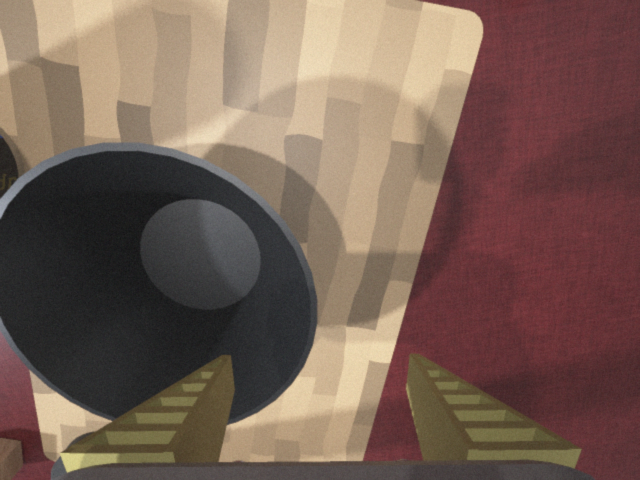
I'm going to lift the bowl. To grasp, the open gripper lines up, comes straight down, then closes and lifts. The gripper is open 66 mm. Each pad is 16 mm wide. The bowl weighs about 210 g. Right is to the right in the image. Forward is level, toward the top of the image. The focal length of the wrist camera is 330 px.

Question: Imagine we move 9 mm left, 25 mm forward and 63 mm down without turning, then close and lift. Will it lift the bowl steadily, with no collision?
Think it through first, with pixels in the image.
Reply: Open fingertips: [240, 250] and [365, 249]
Their height above the table: 59 mm
Way in: clear.
The fingers overlap it by 15 mm from their tips.
Width at the pads: 18 mm
Once gripped, the pads press on it about 20° from head-on.
Weight: about 210 g
Center of mass: [185, 275], 78 mm horizontally from the middle of where it's gripped
That's more twist than the pads can resist.
Answer: No.

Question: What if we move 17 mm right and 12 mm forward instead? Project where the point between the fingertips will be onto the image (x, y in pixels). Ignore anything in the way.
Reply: [367, 345]

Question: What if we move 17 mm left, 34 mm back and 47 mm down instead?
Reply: [288, 359]

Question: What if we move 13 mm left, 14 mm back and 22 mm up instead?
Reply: [282, 454]

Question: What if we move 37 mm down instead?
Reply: [319, 317]
